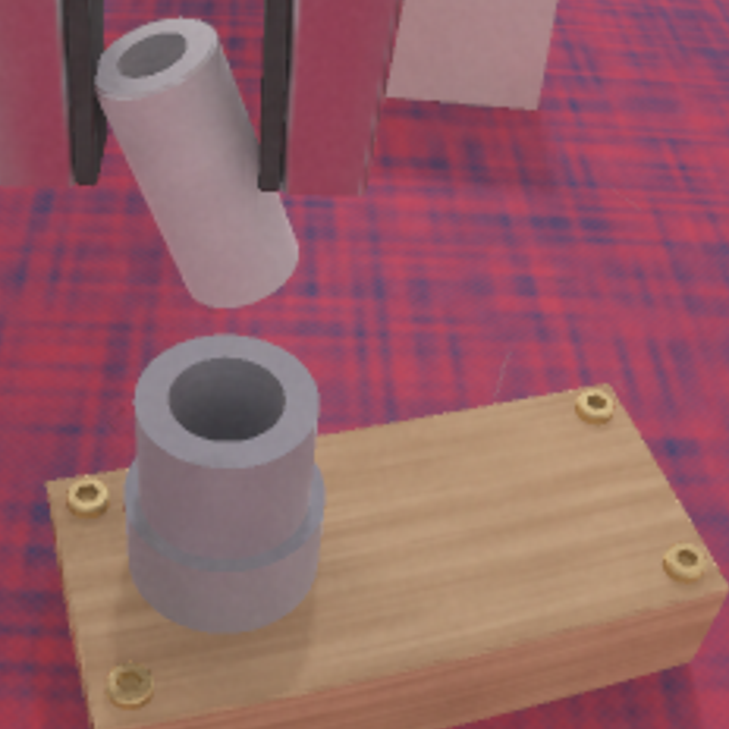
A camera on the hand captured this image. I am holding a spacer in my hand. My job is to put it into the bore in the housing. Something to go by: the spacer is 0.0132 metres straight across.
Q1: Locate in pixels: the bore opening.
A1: (226, 398)

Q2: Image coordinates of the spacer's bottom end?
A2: (241, 264)

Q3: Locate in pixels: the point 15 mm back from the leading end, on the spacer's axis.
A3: (198, 162)

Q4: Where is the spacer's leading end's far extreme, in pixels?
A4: (242, 226)

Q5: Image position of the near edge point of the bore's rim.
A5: (225, 442)

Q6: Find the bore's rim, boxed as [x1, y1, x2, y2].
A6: [168, 357, 285, 442]

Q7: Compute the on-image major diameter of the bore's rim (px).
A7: 117

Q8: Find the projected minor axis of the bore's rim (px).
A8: 84

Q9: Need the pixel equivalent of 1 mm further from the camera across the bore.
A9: 6.0

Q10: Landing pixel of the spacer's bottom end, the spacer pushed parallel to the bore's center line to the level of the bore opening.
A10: (237, 388)

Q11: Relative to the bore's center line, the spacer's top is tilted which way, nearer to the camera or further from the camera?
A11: nearer

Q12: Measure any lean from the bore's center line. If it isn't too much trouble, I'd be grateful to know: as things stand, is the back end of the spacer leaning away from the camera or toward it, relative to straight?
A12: Toward

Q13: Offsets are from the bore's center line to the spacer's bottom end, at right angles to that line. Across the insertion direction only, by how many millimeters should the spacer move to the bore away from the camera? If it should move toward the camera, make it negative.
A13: -1.7 mm

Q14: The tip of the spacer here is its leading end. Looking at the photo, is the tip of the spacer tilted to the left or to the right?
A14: To the right.

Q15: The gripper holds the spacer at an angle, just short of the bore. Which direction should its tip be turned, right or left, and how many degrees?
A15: Left, 19 degrees
